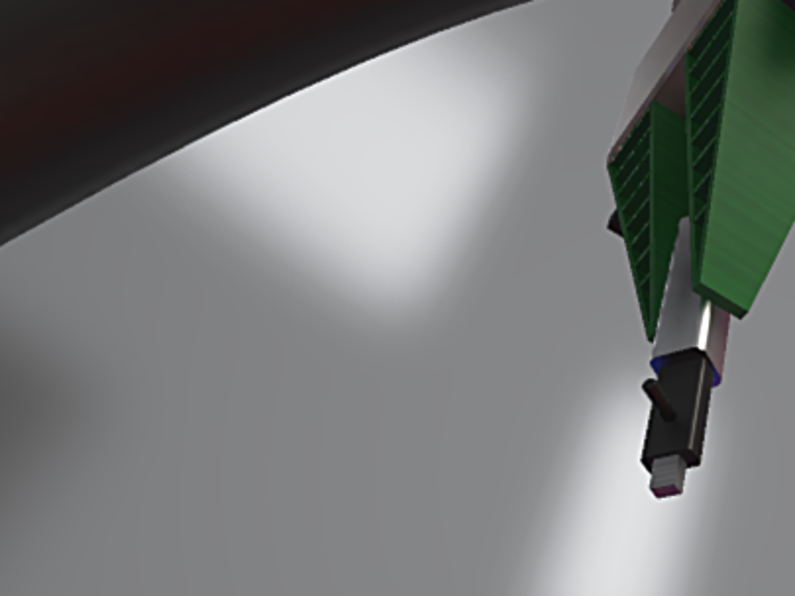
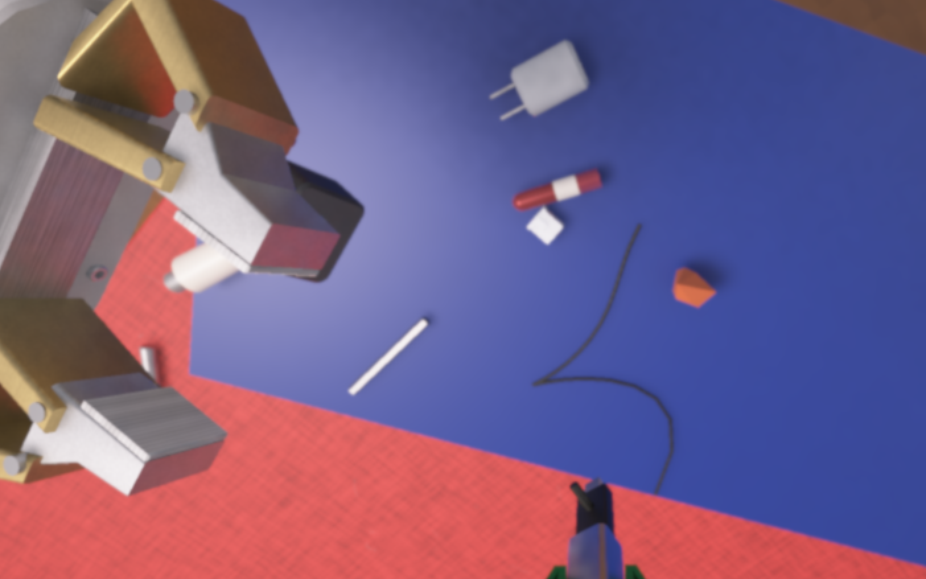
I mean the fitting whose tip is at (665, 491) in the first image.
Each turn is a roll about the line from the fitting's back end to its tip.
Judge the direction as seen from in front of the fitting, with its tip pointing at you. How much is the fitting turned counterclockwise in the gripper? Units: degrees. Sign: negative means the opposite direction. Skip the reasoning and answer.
-31
